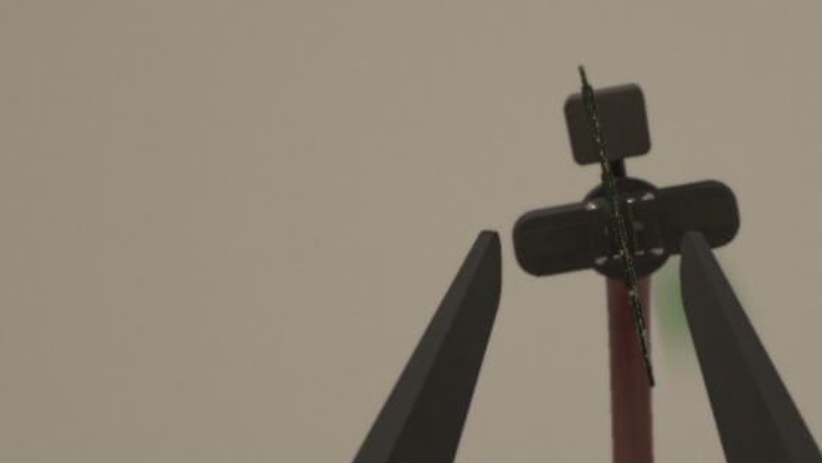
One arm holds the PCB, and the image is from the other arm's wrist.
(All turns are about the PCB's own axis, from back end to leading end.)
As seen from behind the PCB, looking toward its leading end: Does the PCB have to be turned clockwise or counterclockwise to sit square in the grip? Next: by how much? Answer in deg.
3.1° counterclockwise
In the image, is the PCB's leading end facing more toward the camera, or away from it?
Toward
